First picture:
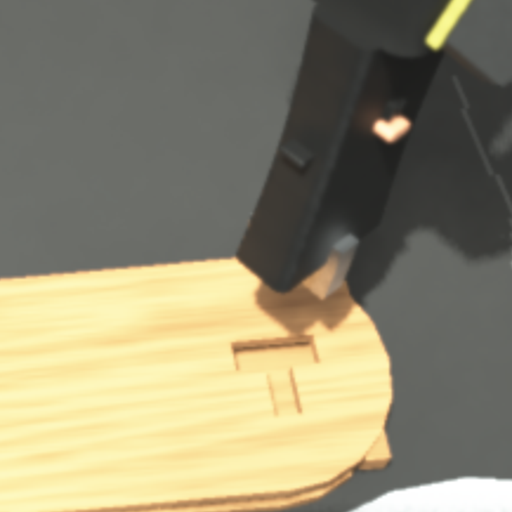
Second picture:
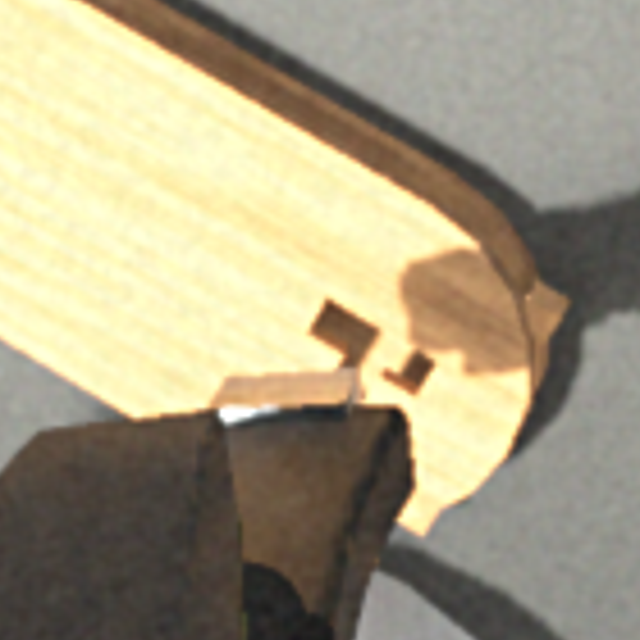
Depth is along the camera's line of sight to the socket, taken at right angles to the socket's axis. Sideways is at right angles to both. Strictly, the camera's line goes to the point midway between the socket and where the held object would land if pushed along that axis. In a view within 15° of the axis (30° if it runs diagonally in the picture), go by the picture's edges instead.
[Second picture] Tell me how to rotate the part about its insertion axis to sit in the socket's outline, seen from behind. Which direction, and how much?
Clockwise, 35 degrees
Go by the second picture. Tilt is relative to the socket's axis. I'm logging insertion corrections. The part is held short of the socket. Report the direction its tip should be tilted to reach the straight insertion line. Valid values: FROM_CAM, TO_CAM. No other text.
TO_CAM
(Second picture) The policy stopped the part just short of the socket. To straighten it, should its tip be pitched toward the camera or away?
Its tip should be pitched toward the camera.
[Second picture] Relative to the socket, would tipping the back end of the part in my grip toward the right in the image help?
No
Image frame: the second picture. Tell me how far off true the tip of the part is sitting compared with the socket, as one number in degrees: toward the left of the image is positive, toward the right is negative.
4°
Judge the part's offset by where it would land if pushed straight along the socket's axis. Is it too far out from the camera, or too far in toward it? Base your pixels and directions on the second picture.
Too far in toward the camera, 5 mm.
